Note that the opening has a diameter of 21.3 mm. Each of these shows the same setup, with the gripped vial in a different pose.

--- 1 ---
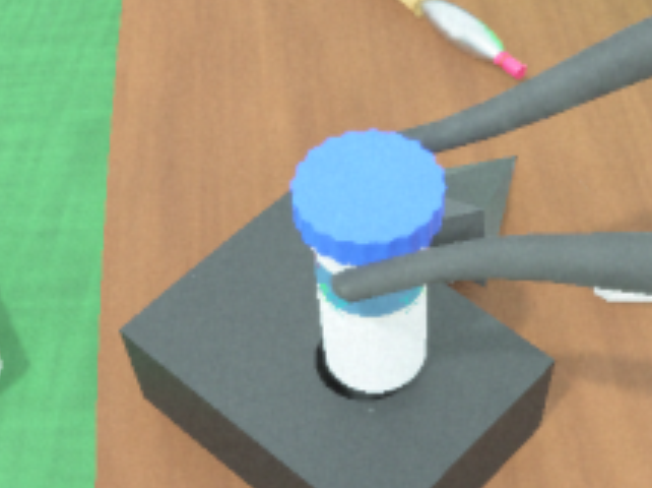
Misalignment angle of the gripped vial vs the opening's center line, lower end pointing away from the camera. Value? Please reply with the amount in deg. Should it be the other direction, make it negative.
2

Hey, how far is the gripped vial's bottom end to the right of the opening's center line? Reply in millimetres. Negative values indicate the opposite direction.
2.0

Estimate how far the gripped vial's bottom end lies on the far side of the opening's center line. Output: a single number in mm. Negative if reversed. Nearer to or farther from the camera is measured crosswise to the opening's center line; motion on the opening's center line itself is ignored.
-0.6

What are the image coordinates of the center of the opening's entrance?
[366, 357]

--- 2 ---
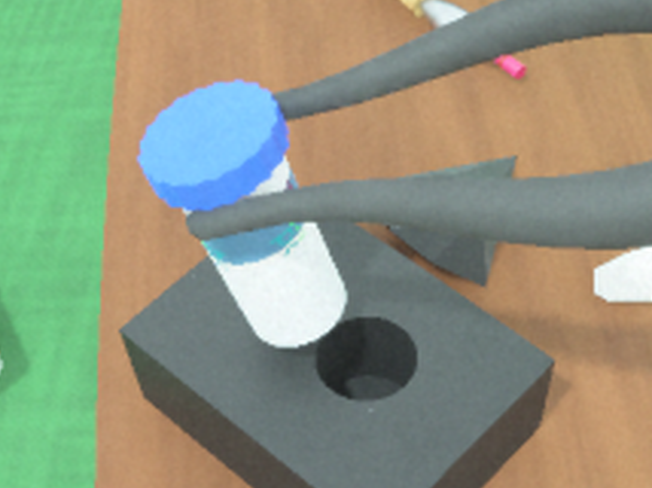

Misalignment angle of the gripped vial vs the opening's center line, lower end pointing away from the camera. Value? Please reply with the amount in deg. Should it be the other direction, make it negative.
-2

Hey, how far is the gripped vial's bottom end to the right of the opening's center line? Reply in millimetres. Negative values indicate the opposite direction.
-12.9

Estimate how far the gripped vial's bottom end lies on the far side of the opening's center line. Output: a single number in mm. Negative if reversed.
8.2

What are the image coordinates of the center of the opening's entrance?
[366, 357]

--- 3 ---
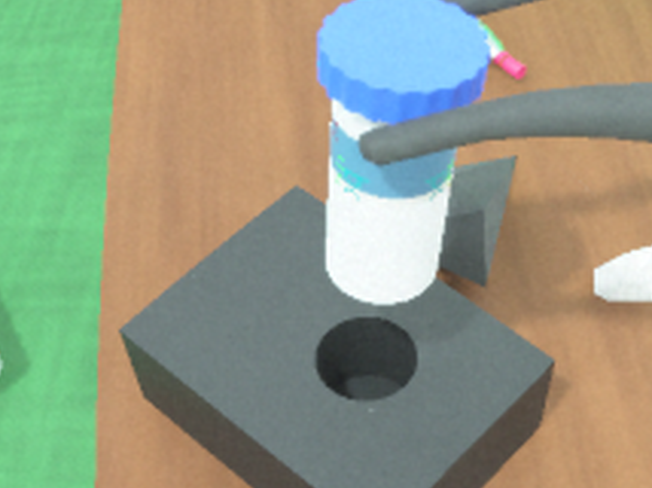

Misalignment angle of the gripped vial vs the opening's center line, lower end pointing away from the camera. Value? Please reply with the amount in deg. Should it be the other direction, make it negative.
-2

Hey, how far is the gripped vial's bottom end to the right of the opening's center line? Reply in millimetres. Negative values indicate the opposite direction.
3.4

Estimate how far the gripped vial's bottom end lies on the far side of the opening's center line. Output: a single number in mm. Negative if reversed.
-0.3

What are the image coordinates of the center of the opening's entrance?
[366, 357]
